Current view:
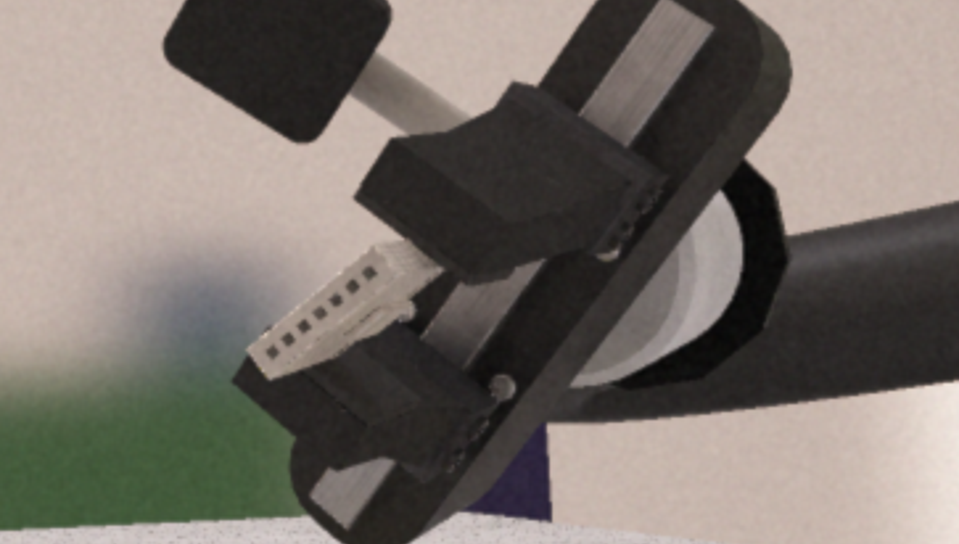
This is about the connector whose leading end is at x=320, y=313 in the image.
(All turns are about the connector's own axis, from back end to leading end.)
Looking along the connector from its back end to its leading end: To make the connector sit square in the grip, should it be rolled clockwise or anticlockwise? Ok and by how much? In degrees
16 degrees clockwise
